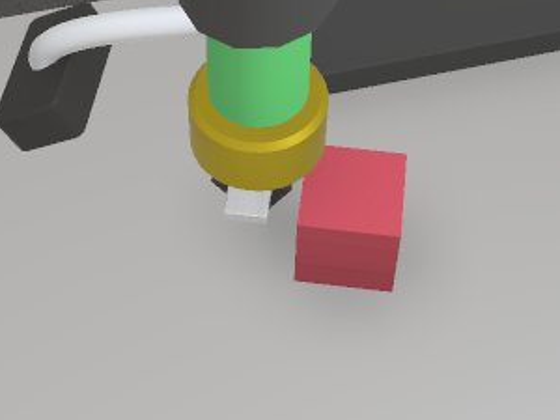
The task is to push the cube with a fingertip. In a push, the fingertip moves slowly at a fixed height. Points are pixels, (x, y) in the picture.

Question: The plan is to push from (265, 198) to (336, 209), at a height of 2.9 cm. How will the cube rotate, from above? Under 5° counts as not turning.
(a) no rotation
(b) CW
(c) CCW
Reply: a
